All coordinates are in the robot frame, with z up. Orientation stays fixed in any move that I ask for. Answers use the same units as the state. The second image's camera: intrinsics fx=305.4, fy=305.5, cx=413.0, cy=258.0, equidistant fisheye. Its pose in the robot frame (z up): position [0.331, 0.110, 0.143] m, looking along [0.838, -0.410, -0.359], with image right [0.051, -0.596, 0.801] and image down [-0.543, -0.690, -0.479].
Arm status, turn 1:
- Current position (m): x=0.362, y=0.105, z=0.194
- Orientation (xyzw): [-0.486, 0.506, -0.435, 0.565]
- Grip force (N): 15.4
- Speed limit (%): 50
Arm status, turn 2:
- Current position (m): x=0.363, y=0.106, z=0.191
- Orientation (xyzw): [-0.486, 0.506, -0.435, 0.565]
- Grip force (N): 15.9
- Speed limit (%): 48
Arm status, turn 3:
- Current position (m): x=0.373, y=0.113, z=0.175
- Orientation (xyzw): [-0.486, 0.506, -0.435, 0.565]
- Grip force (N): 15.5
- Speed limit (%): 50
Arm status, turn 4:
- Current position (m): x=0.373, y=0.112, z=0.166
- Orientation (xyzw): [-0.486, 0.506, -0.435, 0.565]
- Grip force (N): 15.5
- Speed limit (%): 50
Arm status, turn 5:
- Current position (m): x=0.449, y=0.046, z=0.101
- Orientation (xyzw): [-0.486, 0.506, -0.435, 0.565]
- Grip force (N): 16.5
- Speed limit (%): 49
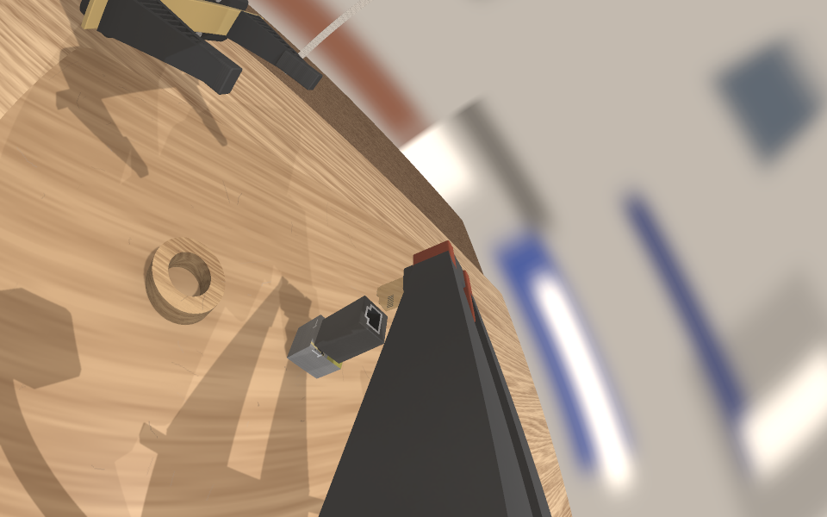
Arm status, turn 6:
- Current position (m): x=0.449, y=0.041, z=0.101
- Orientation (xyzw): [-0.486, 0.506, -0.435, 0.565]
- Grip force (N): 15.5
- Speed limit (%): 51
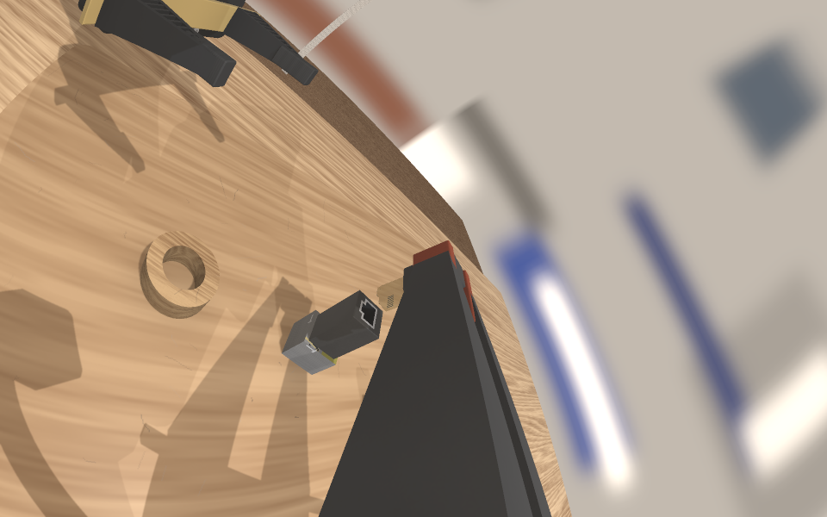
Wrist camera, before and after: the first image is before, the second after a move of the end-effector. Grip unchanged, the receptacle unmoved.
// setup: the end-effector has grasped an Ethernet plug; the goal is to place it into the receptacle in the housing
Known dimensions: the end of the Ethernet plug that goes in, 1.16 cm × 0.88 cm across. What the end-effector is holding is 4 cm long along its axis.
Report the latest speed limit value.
51%
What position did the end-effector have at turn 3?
x=0.373, y=0.113, z=0.175
